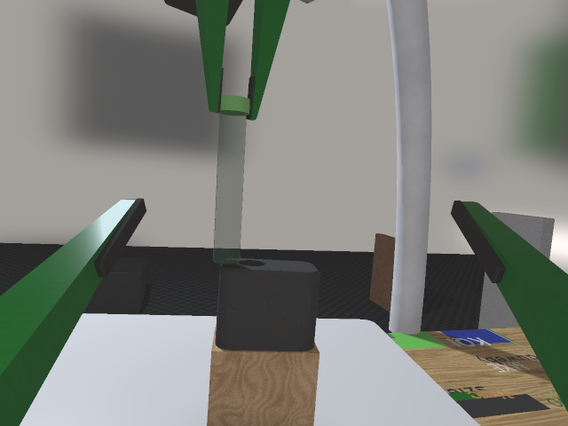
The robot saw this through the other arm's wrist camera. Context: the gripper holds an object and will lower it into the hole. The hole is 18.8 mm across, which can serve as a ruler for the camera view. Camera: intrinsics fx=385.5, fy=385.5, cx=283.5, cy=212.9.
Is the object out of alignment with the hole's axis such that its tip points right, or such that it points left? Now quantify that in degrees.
right, 1°

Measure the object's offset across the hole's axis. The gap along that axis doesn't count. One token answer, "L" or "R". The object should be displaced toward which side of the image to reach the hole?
R

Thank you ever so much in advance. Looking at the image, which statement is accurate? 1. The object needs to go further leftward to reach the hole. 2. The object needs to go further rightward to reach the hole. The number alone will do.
2

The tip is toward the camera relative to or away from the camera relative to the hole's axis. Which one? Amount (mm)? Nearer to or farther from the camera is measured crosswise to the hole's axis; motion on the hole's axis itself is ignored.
Hard to tell from this view: probably between 16.0 mm toward and 3.0 mm toward. I'd look again from closer, or from another side.
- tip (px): [226, 261]
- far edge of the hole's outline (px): [251, 260]
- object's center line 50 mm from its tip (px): [229, 184]
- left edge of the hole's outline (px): [237, 262]
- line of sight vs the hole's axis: 78°
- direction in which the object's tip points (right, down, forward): [-0.06, 0.99, 0.09]
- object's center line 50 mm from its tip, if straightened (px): [231, 185]
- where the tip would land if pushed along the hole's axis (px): [226, 264]
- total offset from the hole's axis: 19.1 mm
